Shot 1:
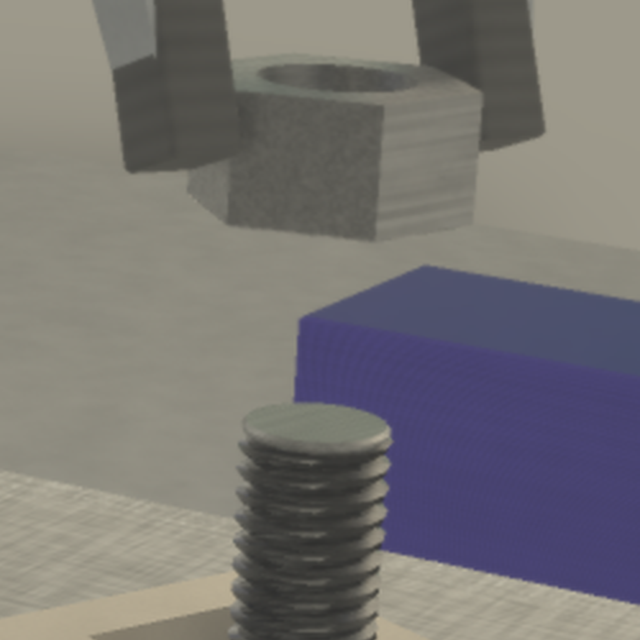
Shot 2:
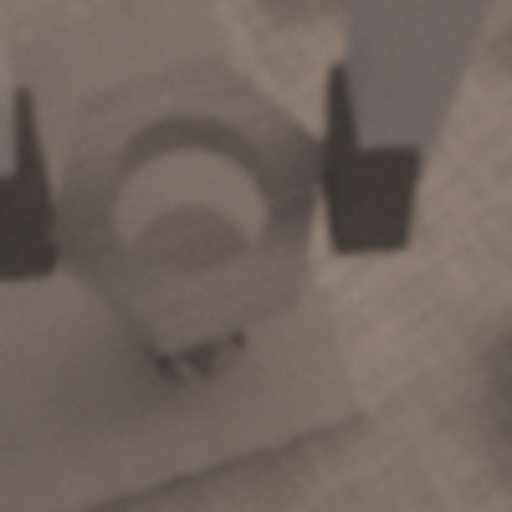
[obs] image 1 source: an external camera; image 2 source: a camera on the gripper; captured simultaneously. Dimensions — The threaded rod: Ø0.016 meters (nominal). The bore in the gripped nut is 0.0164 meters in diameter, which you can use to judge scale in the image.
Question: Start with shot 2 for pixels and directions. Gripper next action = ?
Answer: It's lined up and straight, so push it straight on.

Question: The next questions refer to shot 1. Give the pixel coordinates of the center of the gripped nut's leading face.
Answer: (328, 210)

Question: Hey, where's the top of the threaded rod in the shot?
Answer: (316, 422)

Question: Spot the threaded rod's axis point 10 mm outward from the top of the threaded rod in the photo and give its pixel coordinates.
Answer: (322, 327)

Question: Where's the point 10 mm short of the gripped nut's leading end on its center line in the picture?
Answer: (335, 113)

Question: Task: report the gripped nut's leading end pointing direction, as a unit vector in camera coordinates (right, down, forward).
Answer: [-0.07, 0.97, 0.22]

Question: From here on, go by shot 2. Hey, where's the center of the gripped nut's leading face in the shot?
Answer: (190, 223)

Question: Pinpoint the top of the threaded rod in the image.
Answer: (193, 265)

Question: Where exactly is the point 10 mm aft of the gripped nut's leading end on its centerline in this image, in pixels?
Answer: (189, 201)

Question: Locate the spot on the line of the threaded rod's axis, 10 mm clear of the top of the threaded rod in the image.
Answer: (192, 248)

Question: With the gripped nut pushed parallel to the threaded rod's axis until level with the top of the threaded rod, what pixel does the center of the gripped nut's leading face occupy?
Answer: (192, 264)

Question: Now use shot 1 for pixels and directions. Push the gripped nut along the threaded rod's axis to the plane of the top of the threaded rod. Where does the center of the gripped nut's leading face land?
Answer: (315, 422)
